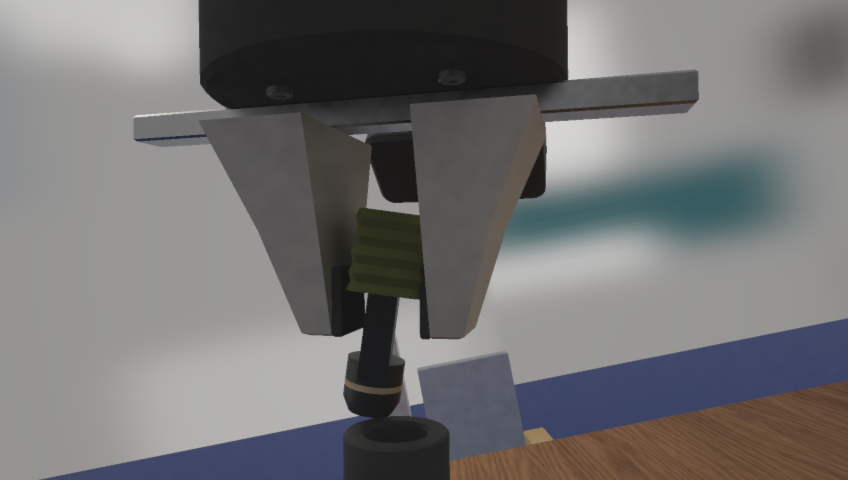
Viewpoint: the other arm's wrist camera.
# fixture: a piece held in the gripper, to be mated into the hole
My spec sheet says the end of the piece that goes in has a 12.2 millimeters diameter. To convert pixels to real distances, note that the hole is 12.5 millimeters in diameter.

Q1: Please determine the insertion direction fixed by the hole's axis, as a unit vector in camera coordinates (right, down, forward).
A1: [0.01, 1.00, 0.01]

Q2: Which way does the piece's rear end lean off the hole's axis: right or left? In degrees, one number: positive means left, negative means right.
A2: -8

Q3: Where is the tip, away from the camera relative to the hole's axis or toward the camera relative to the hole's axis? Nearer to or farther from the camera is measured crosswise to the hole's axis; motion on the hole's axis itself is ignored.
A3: away

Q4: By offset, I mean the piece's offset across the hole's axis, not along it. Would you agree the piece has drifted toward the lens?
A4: No

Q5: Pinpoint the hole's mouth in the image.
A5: (396, 430)

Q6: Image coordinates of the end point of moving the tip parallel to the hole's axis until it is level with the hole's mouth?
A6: (369, 419)

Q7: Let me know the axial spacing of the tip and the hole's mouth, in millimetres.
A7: 1.9 mm

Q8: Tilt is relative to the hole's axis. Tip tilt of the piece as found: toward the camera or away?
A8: As found, the tip is tilted 2° away from the camera.

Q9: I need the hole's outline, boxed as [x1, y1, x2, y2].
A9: [364, 421, 427, 441]

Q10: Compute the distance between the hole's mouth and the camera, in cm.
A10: 12.2 cm

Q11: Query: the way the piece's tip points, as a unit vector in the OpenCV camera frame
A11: [-0.13, 0.99, 0.04]

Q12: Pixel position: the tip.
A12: (369, 410)

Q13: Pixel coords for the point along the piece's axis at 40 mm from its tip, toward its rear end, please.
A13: (394, 223)

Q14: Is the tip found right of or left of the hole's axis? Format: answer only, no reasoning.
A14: left

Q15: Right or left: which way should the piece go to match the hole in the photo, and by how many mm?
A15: Right, 5.3 mm
